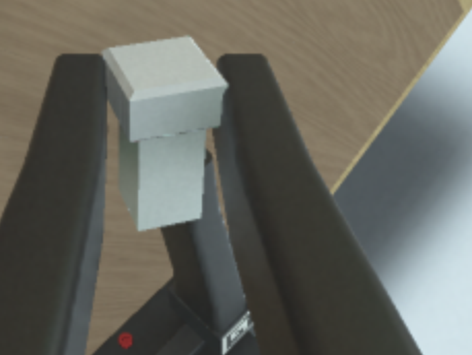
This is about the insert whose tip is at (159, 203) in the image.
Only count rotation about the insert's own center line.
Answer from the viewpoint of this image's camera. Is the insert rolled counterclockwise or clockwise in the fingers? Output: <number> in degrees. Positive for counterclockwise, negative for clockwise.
+17
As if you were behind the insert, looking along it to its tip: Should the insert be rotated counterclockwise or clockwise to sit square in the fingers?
Clockwise
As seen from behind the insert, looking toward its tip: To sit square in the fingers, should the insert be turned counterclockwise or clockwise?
Clockwise
